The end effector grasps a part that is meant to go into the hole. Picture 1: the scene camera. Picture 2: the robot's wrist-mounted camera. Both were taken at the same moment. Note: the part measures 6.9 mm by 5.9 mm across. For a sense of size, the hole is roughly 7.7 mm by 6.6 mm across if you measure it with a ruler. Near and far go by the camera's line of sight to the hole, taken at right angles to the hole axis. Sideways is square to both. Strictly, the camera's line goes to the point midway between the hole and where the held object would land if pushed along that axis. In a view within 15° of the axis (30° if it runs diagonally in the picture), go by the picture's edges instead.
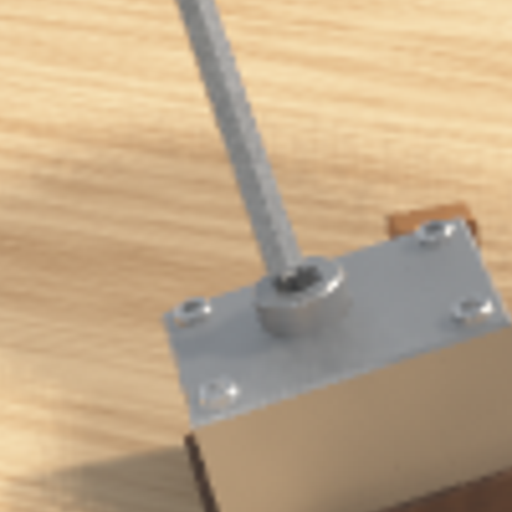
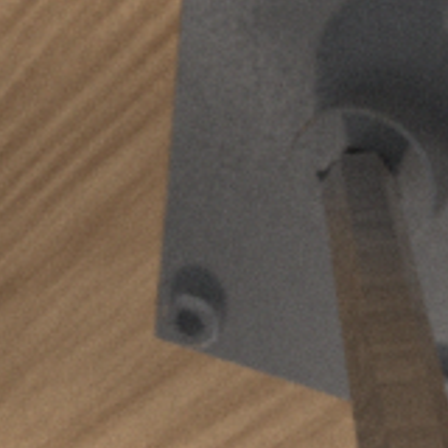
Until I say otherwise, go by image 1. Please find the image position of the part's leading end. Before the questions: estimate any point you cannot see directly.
[286, 273]
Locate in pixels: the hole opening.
[296, 280]
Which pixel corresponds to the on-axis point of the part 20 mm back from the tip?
[246, 155]
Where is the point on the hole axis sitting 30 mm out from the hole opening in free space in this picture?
[246, 119]
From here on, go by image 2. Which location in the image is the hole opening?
[359, 183]
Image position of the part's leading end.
[358, 179]
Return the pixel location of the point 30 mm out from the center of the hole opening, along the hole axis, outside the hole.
[195, 335]
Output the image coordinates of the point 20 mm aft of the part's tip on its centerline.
[379, 291]
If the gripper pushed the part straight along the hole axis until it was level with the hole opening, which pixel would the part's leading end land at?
[364, 173]
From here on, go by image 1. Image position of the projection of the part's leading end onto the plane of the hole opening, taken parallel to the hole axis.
[288, 281]
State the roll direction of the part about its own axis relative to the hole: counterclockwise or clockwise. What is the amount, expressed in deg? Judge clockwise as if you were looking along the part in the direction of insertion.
7° counterclockwise
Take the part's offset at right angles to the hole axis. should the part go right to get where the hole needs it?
yes
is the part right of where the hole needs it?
no
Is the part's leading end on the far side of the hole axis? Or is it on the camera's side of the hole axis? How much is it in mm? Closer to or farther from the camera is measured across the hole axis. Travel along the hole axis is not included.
0 mm
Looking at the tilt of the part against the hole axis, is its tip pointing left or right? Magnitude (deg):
1° right
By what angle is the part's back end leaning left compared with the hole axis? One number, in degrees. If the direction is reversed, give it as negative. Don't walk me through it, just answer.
1
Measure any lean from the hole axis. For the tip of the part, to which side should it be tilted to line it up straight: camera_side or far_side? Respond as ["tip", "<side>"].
["tip", "far_side"]
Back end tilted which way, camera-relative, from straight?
Away from the camera.
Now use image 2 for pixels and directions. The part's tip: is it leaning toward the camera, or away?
away
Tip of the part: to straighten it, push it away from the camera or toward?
Toward
